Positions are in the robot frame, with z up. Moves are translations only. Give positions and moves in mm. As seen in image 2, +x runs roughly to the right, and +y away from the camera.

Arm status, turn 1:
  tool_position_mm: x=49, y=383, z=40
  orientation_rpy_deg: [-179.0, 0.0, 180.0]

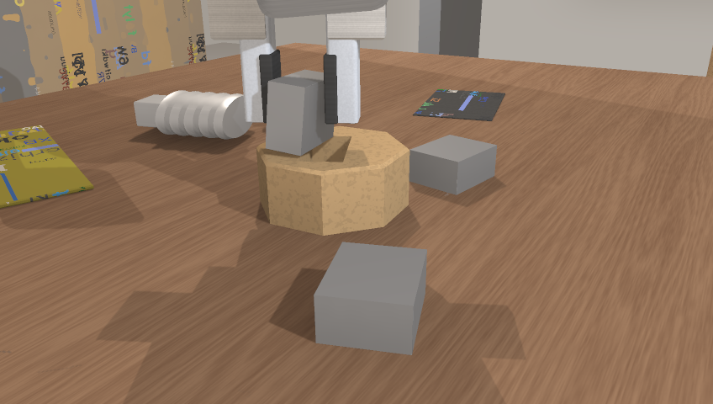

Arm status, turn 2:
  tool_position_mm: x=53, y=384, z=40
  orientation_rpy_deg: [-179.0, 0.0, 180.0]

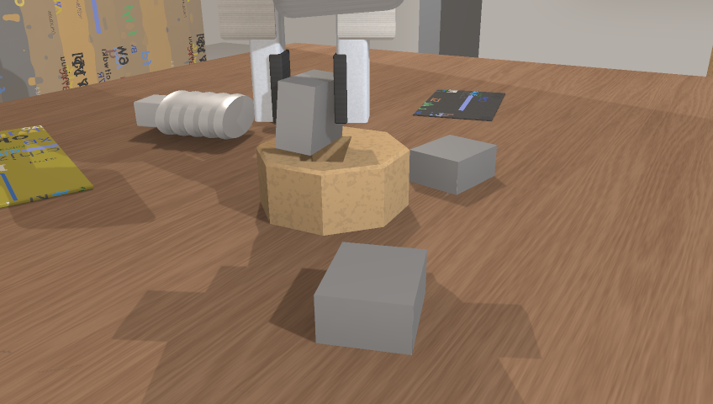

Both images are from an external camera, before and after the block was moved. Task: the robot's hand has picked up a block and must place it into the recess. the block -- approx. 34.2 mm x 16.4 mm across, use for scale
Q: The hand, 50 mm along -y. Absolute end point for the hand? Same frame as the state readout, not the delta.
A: x=53, y=334, z=40
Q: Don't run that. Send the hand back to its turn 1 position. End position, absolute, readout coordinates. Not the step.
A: x=49, y=383, z=40
